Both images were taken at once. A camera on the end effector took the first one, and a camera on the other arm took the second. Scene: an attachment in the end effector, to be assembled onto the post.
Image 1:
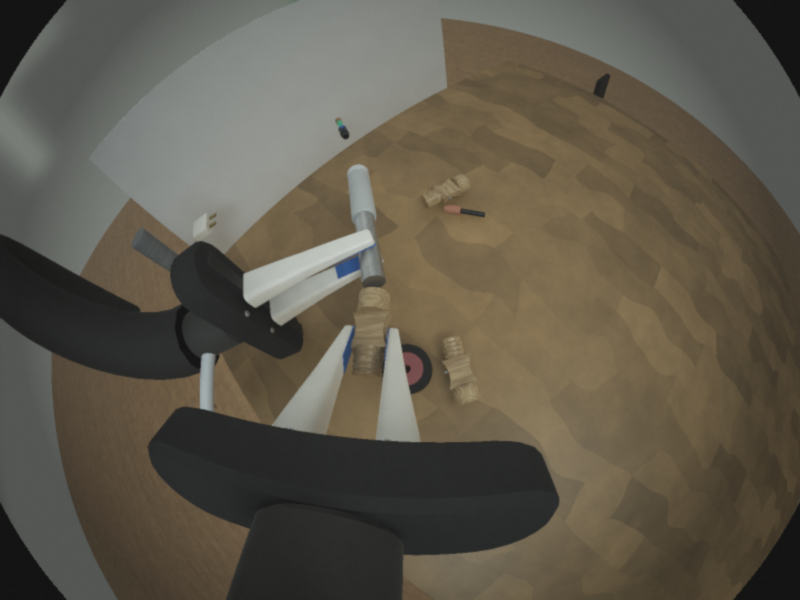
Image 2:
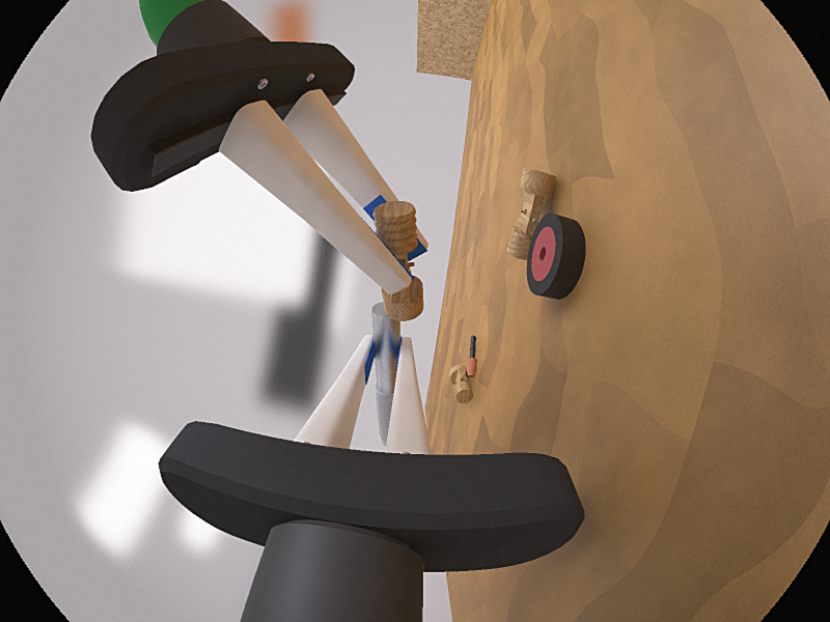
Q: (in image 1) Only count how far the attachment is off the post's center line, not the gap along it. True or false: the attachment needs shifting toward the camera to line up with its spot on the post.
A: True

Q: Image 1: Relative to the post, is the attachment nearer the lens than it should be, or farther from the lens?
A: Farther

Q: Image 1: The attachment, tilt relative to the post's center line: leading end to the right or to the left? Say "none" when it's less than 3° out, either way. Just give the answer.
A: right

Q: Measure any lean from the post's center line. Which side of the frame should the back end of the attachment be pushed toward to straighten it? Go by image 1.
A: Right

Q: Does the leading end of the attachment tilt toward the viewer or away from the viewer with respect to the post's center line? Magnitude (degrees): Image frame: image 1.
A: away, 1.4°

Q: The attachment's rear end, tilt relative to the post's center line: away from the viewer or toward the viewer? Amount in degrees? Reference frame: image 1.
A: toward, 1.4°
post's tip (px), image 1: (374, 282)
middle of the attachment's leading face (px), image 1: (374, 295)
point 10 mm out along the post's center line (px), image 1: (376, 294)
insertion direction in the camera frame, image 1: [-0.18, -0.85, 0.49]
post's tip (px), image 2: (386, 308)
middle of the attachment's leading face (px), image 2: (404, 307)
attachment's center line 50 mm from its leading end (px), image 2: (396, 231)
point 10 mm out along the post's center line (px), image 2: (385, 294)
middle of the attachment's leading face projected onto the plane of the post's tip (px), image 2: (404, 312)
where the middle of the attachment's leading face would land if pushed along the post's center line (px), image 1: (374, 291)
